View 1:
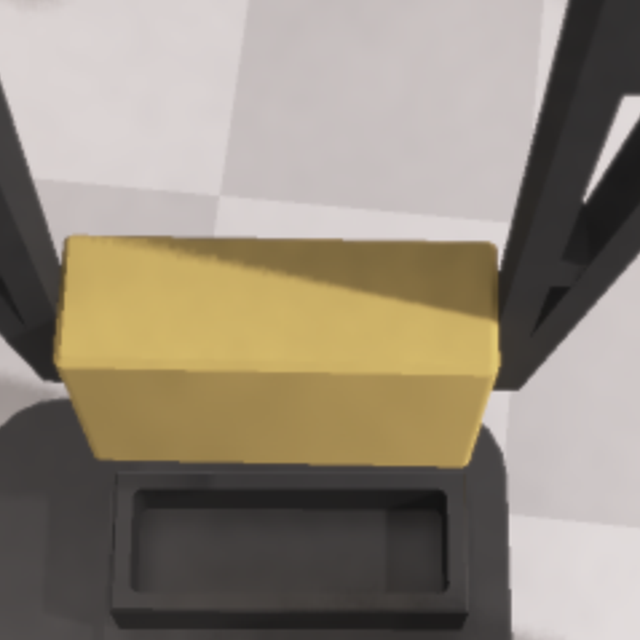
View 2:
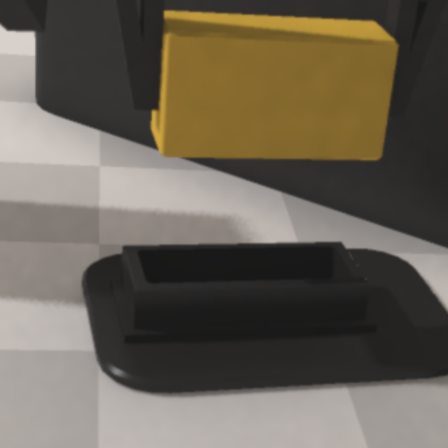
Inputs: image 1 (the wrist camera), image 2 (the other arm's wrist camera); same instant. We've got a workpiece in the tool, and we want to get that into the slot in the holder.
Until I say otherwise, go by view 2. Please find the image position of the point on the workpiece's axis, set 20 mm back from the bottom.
(276, 41)
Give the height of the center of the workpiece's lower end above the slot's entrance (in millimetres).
27.8 mm
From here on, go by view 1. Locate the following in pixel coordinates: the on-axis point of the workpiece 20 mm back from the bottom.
(277, 315)
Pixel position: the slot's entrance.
(289, 540)
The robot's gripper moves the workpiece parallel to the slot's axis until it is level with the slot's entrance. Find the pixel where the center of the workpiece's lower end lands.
(286, 499)
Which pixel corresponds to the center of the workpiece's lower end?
(282, 407)
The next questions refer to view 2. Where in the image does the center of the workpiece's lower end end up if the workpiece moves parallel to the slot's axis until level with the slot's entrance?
(254, 276)
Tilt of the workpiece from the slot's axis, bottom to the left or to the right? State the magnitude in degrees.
0°
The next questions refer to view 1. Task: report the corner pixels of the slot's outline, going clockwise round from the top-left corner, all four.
(133, 488), (447, 489), (449, 593), (129, 592)
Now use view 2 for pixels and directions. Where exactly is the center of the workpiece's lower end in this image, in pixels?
(266, 146)
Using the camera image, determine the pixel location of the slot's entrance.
(245, 263)
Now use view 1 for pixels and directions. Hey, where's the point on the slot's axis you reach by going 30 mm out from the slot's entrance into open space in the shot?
(285, 447)
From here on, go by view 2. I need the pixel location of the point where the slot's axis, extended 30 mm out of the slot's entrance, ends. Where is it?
(258, 124)
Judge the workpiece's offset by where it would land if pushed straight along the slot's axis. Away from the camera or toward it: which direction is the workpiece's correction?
Away from the camera.
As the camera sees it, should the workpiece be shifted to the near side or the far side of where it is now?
the far side
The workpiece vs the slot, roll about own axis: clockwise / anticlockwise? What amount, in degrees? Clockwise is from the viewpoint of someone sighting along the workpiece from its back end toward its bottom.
clockwise, 1°
